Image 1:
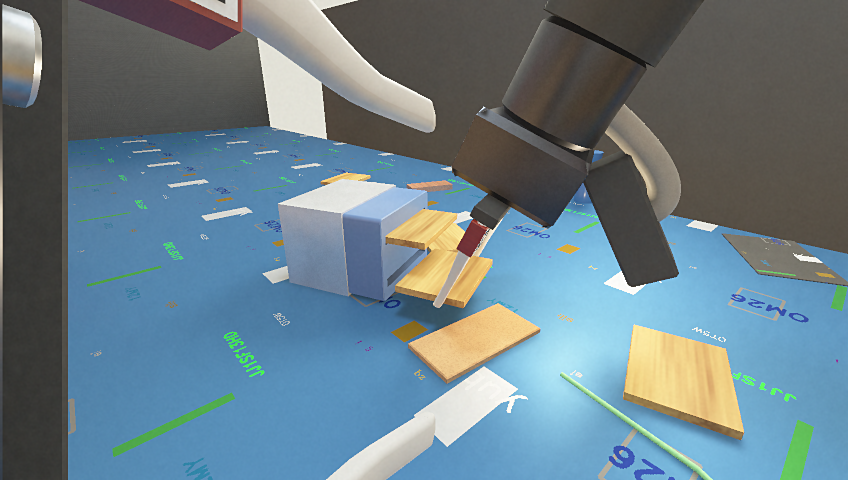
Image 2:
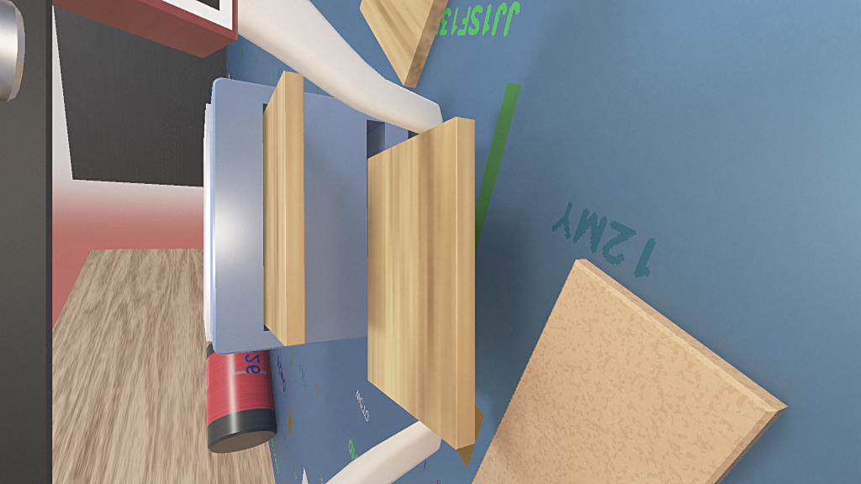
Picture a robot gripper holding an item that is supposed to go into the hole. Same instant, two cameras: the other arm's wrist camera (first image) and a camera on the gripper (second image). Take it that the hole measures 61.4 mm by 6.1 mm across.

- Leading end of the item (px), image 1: (416, 267)
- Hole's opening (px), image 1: (407, 263)
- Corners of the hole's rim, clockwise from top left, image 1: (387, 279), (424, 244), (424, 251), (387, 287)
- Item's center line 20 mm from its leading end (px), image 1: (444, 274)
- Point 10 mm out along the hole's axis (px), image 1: (420, 266)
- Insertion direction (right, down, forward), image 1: [-0.92, -0.15, 0.36]
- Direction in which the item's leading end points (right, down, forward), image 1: [-0.91, -0.17, 0.38]
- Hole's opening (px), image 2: (376, 219)
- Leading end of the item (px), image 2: (375, 269)
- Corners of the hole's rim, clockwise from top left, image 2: (366, 119), (384, 122), (386, 318), (368, 320)
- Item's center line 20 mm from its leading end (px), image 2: (408, 274)
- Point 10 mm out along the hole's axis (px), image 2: (389, 217)
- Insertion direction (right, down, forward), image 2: [-0.49, 0.02, 0.87]
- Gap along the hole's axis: 13.4 mm
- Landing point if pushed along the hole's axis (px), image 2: (358, 267)
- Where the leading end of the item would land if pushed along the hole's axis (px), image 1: (398, 264)

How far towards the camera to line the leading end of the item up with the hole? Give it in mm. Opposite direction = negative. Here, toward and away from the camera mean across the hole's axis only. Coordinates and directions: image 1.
-15.6

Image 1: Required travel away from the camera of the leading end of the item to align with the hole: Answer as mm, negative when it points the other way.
15.6

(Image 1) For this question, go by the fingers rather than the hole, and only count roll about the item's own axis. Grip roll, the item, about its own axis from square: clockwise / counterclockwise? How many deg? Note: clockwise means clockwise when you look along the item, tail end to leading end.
0°

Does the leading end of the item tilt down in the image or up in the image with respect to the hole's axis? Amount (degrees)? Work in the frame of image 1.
1° up

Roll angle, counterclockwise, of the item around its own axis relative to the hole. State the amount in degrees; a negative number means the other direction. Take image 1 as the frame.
0
